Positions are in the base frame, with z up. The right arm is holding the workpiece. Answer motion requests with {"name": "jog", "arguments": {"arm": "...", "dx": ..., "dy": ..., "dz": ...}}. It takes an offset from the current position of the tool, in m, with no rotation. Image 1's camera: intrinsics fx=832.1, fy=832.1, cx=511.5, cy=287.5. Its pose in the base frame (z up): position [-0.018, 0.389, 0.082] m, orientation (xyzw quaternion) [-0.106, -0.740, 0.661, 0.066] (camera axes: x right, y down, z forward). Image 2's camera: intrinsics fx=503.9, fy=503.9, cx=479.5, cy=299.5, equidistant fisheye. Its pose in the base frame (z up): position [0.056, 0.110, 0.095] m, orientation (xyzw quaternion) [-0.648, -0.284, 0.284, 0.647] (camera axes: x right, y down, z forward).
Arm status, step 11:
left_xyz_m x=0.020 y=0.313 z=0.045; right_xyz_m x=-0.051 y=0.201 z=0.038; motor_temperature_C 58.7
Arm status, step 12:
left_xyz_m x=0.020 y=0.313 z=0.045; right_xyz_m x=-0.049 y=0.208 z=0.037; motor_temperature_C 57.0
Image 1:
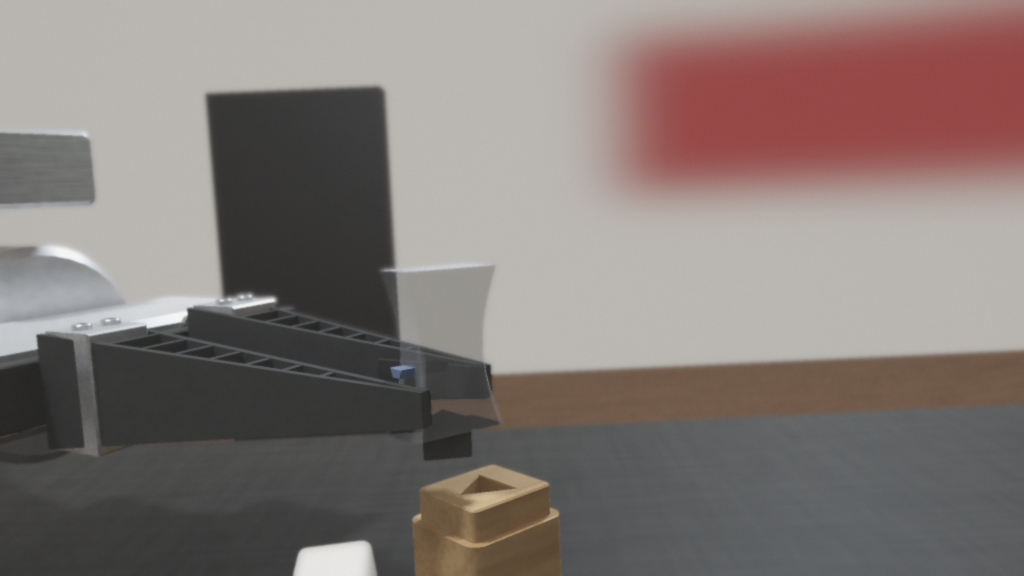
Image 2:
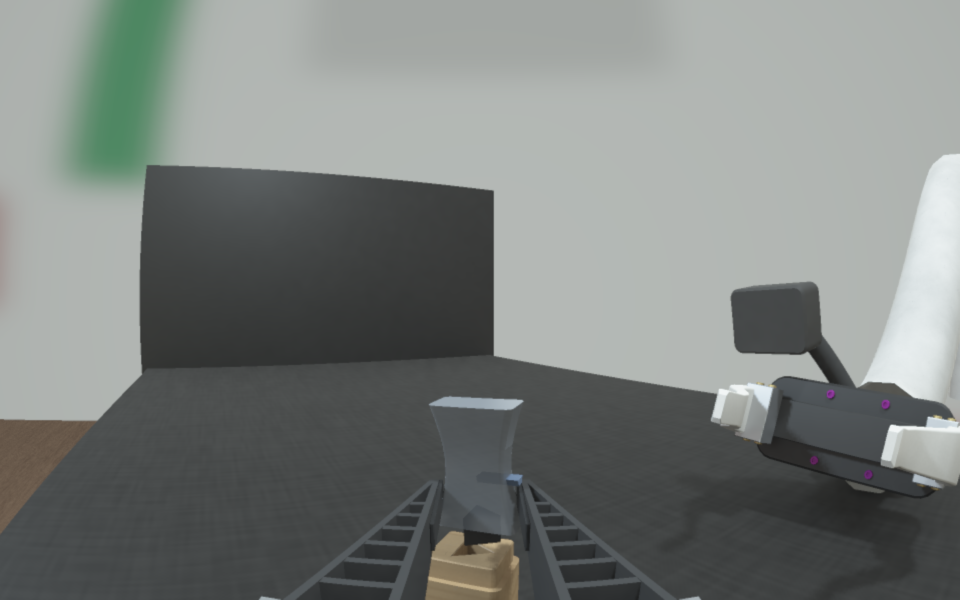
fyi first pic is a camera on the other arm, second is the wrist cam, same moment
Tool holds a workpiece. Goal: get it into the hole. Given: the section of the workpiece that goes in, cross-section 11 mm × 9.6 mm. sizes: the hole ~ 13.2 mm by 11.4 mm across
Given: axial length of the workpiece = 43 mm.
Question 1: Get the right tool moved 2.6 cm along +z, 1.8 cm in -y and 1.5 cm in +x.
{"name": "jog", "arguments": {"arm": "right", "dx": 0.015, "dy": -0.018, "dz": 0.026}}
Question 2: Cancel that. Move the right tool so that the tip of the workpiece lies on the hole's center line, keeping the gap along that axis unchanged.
{"name": "jog", "arguments": {"arm": "right", "dx": -0.008, "dy": 0.003, "dz": 0.000}}
